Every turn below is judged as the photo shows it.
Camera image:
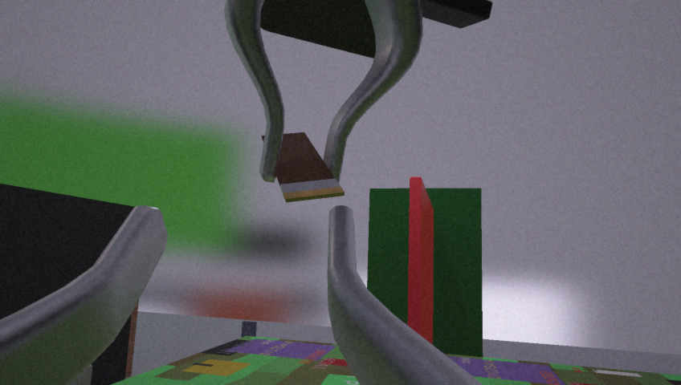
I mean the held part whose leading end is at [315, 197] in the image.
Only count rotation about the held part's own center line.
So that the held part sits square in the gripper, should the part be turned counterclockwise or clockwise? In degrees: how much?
clockwise, 15°
